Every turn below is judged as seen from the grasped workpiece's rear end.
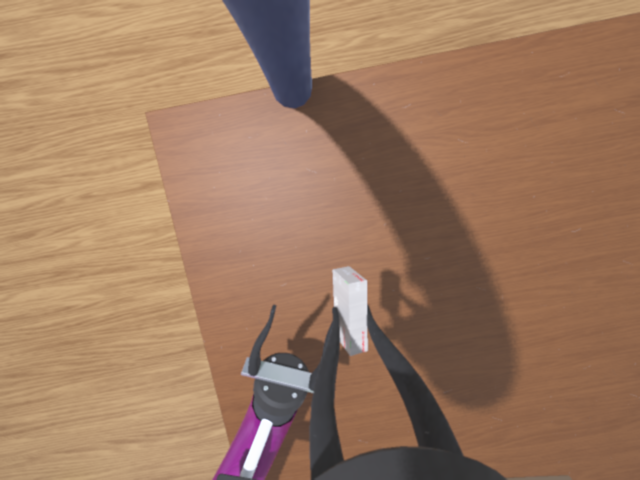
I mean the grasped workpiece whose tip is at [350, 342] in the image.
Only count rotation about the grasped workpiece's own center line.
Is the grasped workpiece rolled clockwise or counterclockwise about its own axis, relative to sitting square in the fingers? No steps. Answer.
Counterclockwise
